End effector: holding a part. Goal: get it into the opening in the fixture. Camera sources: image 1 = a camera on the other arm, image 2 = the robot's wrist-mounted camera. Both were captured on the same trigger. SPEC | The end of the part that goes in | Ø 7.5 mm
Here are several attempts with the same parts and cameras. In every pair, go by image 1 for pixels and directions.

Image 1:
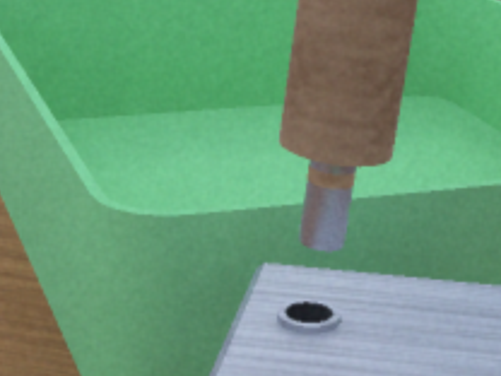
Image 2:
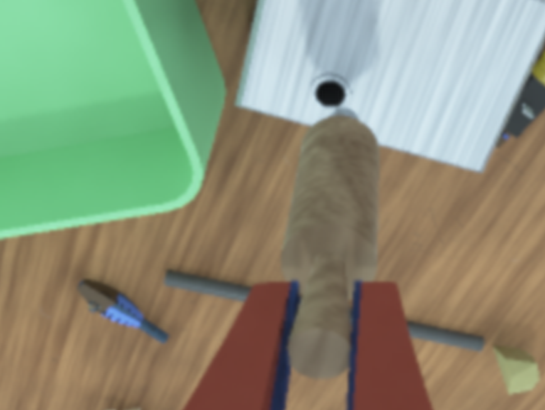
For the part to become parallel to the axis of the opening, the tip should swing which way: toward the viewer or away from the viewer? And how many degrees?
Away, 1°
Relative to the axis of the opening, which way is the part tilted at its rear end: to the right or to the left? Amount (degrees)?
Right, 5°
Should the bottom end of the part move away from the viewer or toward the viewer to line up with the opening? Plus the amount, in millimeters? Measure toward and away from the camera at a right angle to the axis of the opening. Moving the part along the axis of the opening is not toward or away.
Away, 3.9 mm
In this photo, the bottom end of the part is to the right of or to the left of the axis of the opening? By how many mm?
Right, 1.5 mm
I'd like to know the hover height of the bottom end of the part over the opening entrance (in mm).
14.3 mm

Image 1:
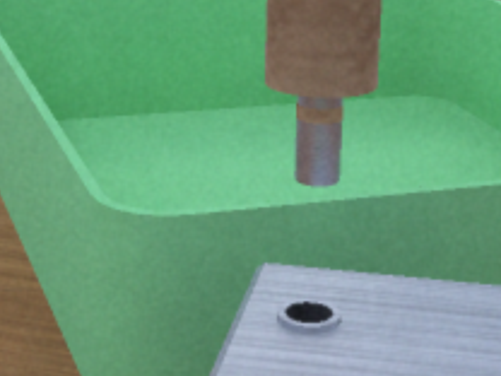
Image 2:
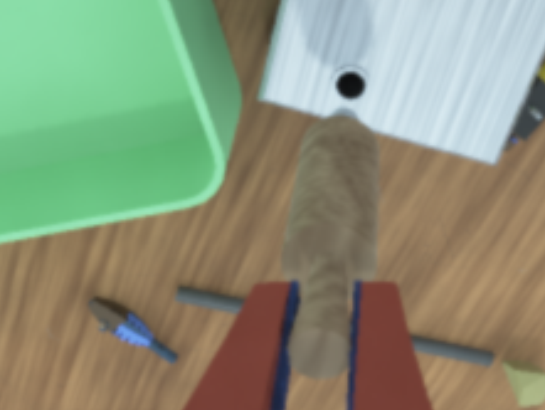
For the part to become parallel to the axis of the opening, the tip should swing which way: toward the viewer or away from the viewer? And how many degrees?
Away, 2°
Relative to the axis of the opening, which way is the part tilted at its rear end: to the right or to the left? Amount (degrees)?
0°
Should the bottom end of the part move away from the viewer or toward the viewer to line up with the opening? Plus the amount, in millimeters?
Toward, 1.6 mm
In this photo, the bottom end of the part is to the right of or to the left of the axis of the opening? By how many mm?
Right, 0.3 mm
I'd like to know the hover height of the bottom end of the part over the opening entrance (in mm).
23.0 mm

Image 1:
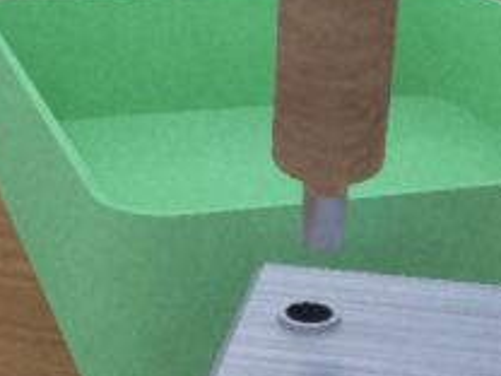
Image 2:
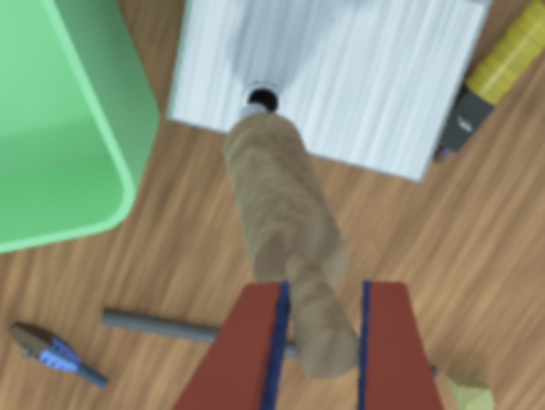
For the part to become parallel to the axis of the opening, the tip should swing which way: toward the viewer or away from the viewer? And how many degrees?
Toward, 12°
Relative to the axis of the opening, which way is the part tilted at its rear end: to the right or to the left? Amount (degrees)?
Right, 1°
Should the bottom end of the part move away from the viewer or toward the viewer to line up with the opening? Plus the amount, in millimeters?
Toward, 1.9 mm
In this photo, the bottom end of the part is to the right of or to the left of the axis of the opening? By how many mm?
Right, 1.7 mm
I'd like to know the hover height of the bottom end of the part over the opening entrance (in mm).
12.2 mm

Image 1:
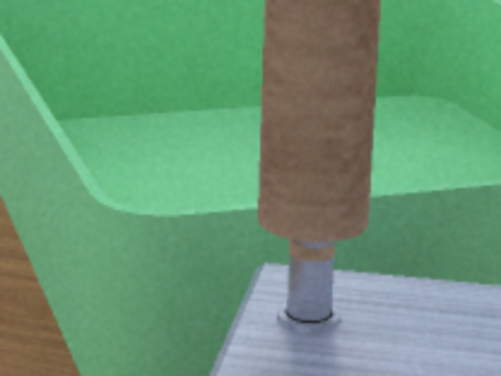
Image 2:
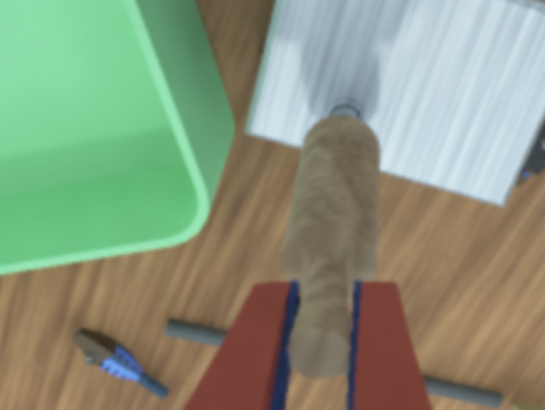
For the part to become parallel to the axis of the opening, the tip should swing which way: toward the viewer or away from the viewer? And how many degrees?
0°
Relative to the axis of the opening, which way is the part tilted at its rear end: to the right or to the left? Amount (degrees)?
0°
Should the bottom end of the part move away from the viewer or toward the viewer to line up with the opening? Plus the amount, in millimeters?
0.0 mm
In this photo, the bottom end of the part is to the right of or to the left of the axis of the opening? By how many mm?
0.0 mm
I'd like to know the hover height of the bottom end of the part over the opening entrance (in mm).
0.2 mm

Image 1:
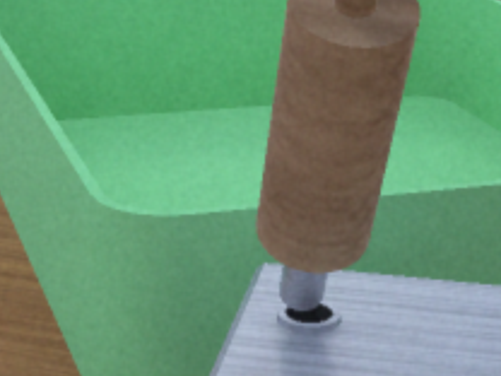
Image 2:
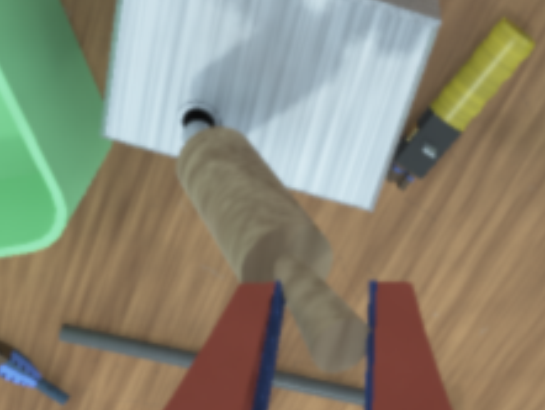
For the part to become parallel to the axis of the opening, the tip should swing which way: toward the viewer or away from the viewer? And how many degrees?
Toward, 26°
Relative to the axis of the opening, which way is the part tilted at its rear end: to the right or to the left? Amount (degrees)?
Right, 5°
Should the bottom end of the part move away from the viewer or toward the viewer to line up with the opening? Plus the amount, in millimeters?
Away, 0.2 mm
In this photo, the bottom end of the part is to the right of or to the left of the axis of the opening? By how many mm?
Left, 1.5 mm
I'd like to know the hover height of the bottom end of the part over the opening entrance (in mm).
3.4 mm

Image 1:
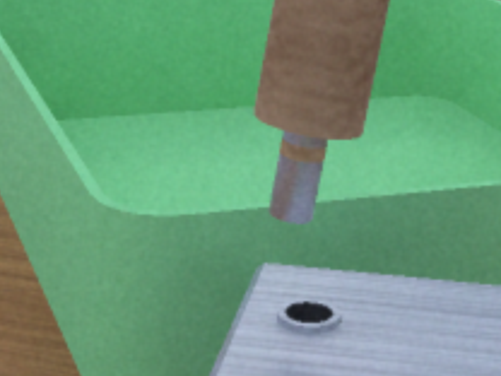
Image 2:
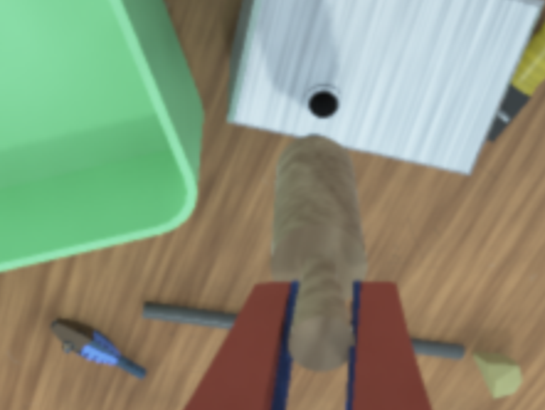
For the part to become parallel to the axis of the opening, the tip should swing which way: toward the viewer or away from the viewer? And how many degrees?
Away, 4°
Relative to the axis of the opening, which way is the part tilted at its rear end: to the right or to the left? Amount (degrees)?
Right, 8°
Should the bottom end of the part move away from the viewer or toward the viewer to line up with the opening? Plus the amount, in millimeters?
Toward, 2.9 mm
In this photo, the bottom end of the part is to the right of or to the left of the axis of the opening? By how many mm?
Left, 3.8 mm
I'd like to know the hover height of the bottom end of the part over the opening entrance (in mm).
15.9 mm
